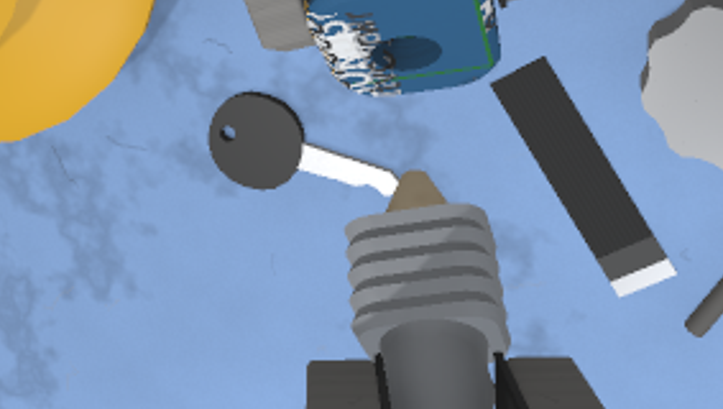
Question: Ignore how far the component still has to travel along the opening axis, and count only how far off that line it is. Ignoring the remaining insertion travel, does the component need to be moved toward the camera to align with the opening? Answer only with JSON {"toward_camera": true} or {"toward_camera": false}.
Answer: {"toward_camera": true}

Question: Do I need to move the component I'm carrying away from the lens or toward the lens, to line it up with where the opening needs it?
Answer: I need to move it toward the lens.

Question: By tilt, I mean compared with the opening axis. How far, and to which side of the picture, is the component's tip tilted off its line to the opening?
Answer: 2° to the left

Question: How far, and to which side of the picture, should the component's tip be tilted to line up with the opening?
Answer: 2° to the right

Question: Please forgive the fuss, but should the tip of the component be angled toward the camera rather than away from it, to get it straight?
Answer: Yes
